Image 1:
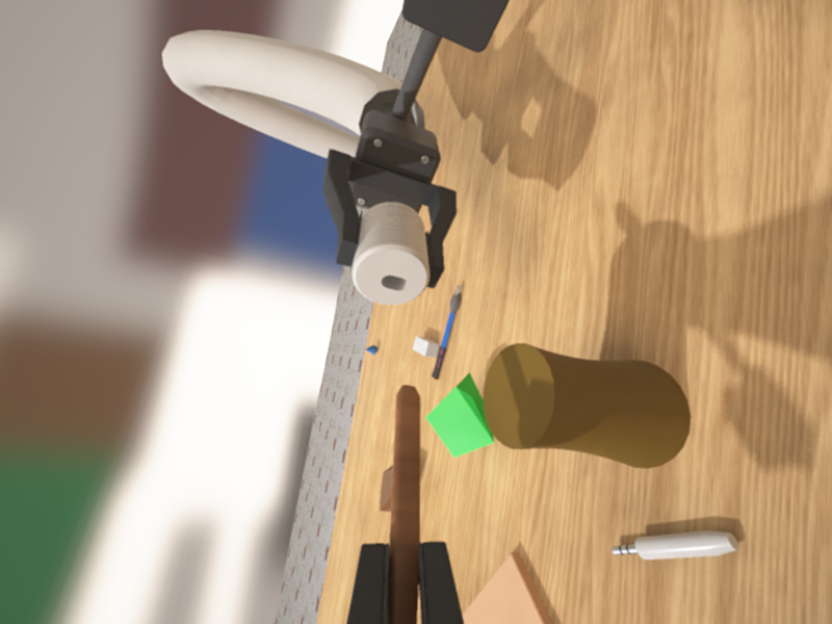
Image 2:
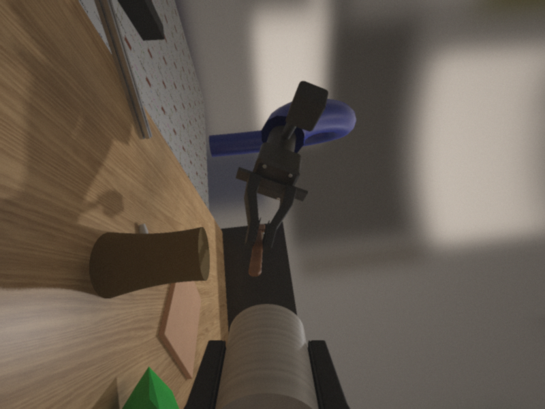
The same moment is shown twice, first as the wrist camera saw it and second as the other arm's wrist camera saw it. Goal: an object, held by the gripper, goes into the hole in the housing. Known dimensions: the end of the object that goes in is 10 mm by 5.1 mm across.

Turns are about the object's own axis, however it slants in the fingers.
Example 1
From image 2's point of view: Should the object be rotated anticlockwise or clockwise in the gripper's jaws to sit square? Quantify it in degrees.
Clockwise, 20.4°
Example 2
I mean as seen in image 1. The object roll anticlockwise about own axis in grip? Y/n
No
